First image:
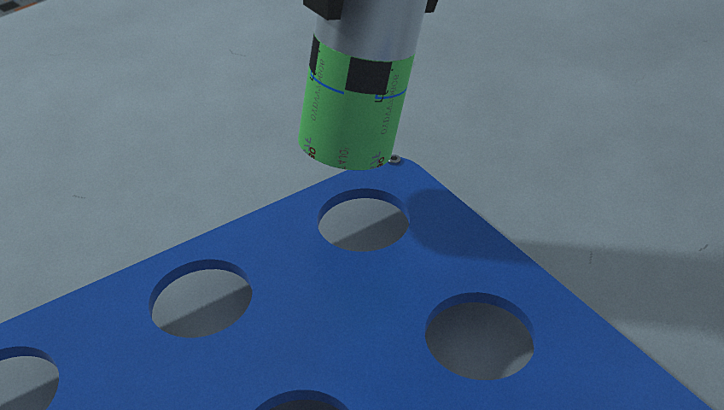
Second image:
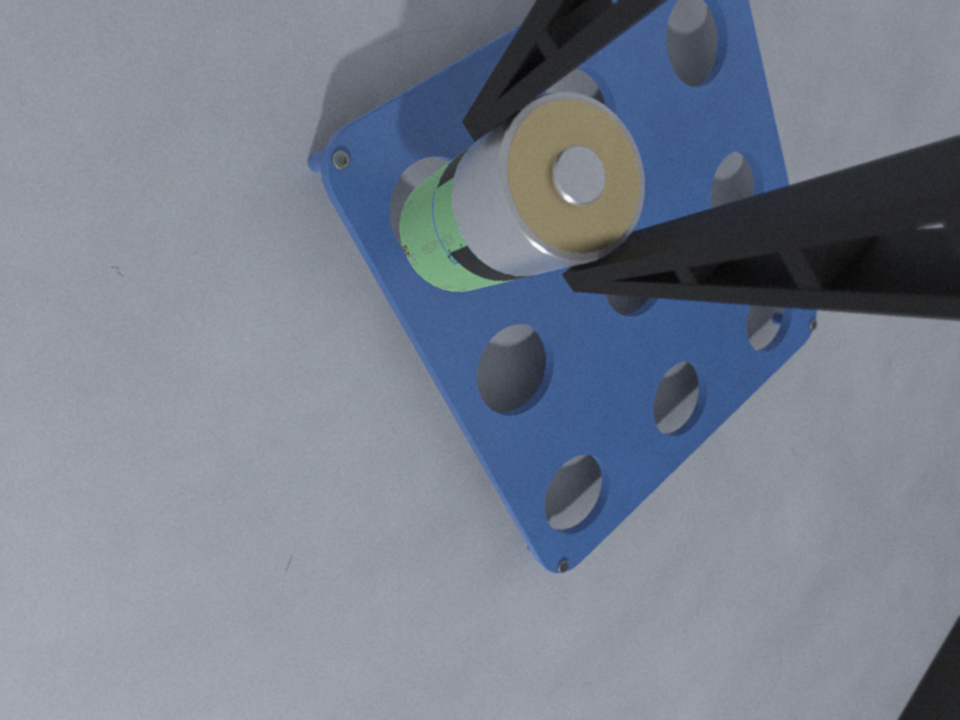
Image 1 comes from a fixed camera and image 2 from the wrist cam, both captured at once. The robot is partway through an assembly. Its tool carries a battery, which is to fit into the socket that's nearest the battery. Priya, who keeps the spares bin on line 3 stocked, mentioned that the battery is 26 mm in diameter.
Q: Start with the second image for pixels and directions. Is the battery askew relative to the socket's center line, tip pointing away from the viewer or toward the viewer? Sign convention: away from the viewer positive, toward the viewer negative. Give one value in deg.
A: 9

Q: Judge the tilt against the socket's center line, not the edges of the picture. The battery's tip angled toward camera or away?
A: away

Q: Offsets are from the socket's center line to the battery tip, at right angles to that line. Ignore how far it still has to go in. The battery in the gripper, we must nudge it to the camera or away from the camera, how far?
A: Away from the camera, 6.7 mm.

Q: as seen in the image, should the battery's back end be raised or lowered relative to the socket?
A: it should be lowered.

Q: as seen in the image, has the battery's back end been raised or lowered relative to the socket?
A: it's been raised.

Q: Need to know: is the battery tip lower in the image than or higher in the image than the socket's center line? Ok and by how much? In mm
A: 4.4 mm lower

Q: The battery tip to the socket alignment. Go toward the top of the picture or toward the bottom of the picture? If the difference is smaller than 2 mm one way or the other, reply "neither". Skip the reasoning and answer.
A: up

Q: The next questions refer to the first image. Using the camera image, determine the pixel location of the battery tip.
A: [344, 146]

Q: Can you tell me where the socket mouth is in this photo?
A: [363, 218]

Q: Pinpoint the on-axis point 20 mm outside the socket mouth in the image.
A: [360, 163]

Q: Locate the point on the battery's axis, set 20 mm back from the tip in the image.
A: [357, 79]

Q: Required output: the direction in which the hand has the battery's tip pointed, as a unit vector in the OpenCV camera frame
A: [-0.18, 0.82, 0.54]

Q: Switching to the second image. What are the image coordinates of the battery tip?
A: [455, 232]

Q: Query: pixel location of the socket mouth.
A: [438, 212]

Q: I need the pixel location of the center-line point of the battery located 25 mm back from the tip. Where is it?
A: [505, 209]

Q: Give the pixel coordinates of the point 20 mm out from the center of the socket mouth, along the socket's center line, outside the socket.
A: [480, 214]

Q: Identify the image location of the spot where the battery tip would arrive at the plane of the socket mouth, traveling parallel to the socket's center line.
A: [413, 228]

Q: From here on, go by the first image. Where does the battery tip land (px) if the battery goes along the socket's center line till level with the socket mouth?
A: [348, 203]

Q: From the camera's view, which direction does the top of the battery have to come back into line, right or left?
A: Left

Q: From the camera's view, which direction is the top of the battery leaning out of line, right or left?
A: Right
